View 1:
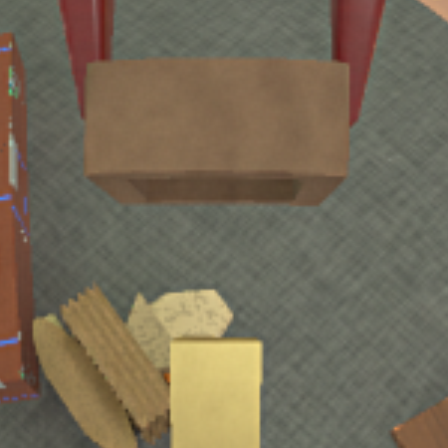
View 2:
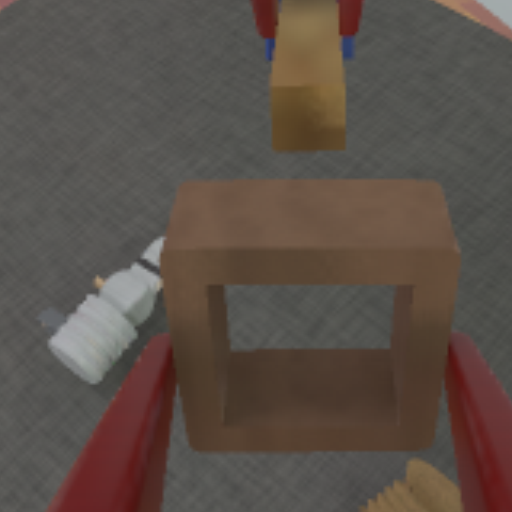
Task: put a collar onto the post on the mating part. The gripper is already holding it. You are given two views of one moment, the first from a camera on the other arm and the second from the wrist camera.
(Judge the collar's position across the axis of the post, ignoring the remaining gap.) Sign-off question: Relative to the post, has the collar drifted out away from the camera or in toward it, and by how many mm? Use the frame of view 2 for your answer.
Out away from the camera, 14.2 mm

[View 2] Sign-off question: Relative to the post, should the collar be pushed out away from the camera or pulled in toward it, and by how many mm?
In toward the camera, 14.2 mm
